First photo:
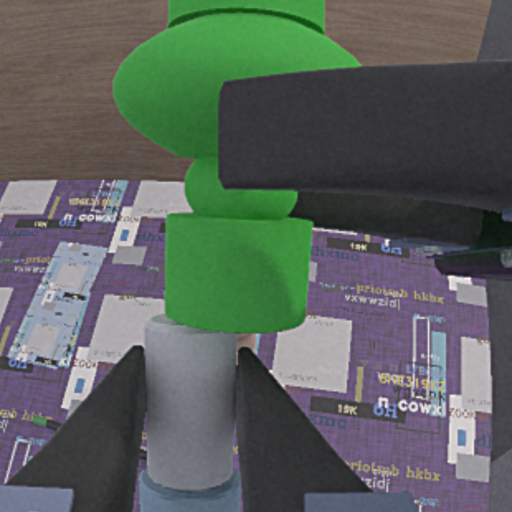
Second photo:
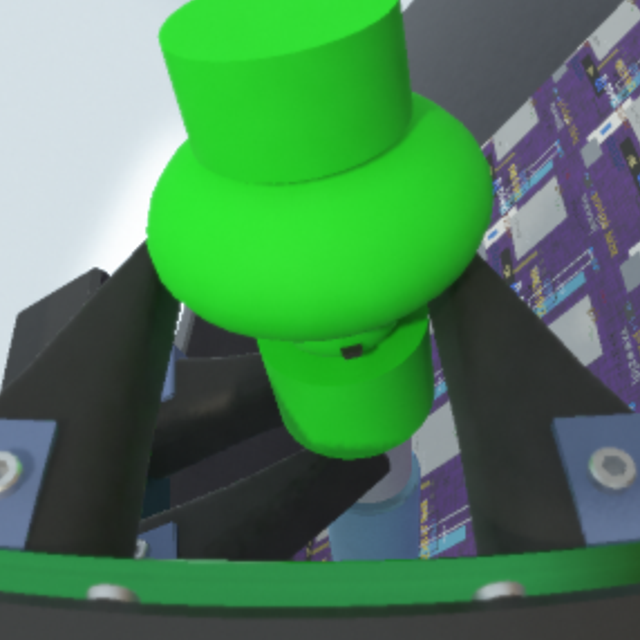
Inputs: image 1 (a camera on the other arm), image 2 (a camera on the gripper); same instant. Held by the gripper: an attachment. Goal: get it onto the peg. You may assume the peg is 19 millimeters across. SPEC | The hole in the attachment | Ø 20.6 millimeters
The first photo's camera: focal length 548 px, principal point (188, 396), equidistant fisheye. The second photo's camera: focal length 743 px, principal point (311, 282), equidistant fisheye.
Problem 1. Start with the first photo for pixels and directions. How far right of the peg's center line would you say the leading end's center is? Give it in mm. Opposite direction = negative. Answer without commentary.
8.9
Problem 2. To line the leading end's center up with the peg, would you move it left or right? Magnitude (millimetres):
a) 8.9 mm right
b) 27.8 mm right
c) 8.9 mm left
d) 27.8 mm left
c
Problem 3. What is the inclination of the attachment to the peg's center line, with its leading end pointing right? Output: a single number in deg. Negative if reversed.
-2
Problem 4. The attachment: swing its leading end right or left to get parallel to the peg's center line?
right
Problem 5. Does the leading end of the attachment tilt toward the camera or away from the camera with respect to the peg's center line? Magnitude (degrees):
away, 4°
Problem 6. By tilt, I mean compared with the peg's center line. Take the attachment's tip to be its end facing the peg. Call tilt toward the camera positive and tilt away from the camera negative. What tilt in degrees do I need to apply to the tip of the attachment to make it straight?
+4°
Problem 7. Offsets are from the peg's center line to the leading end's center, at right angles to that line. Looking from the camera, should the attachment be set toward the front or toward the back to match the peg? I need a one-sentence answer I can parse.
It should be set toward the back.
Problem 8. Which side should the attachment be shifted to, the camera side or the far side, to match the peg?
The far side, 2.0 mm.
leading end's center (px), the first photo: (234, 315)
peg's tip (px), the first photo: (190, 318)
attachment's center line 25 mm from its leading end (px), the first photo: (240, 189)
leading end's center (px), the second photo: (356, 394)
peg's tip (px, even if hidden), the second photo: (360, 362)
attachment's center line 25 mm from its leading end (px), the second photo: (336, 294)
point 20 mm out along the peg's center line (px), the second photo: (353, 282)
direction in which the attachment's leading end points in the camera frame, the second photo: [0.17, 0.73, 0.66]
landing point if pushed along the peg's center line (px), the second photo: (357, 399)
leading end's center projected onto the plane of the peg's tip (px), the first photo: (234, 320)
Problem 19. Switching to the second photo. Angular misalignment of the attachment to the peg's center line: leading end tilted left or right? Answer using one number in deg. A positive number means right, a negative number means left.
4
